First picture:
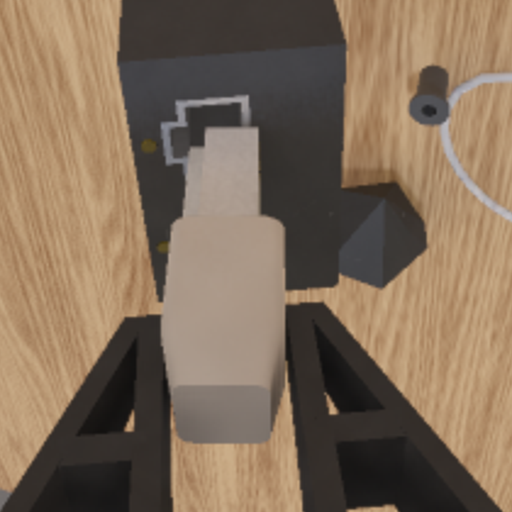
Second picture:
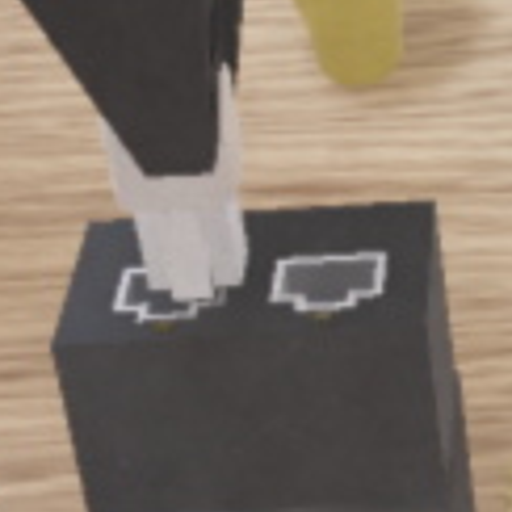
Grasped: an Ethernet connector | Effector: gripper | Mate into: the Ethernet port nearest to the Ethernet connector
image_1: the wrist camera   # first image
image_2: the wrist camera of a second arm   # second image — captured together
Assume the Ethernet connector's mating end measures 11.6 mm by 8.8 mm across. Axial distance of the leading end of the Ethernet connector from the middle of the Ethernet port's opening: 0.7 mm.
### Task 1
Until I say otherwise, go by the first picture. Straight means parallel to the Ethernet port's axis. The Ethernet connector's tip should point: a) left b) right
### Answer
a
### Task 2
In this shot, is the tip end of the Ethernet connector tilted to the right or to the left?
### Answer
It's tilted to the right.
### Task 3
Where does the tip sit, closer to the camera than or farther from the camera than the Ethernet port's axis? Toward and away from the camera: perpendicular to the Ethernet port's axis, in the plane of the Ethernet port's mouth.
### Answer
Farther
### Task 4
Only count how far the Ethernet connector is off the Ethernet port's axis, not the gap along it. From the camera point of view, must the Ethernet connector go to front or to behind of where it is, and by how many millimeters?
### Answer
To front, 3.1 mm
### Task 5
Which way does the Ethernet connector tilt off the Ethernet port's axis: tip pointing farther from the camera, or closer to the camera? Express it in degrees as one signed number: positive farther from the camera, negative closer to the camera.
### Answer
-1
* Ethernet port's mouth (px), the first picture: (215, 139)
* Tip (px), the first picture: (233, 159)
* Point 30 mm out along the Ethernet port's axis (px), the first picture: (230, 351)
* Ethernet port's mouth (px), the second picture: (173, 287)
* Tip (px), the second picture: (199, 271)
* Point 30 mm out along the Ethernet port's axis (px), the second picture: (136, 86)
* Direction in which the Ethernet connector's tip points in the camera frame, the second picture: [0.05, 0.83, 0.56]
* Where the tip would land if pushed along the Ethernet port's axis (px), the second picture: (200, 275)
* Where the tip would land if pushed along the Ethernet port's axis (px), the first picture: (233, 155)
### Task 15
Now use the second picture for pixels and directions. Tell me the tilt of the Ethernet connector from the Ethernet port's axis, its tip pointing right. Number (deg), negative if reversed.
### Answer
1
